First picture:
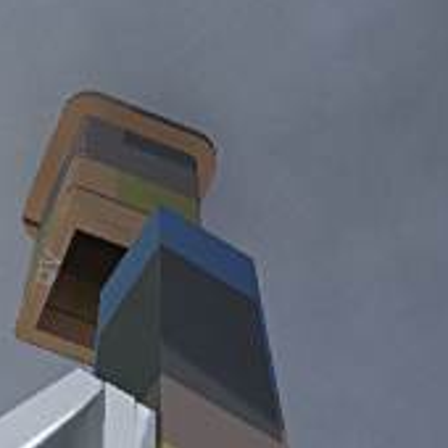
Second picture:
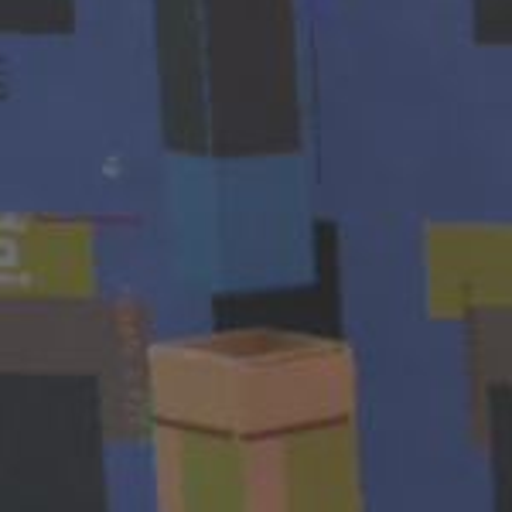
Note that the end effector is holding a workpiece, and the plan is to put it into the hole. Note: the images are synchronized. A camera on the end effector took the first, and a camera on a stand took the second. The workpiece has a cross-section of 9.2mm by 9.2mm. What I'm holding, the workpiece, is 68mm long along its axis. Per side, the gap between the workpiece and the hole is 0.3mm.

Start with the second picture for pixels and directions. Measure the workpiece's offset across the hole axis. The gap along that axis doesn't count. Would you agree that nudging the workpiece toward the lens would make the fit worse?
No
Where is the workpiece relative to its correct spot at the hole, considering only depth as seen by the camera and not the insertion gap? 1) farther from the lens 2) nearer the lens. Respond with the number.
1
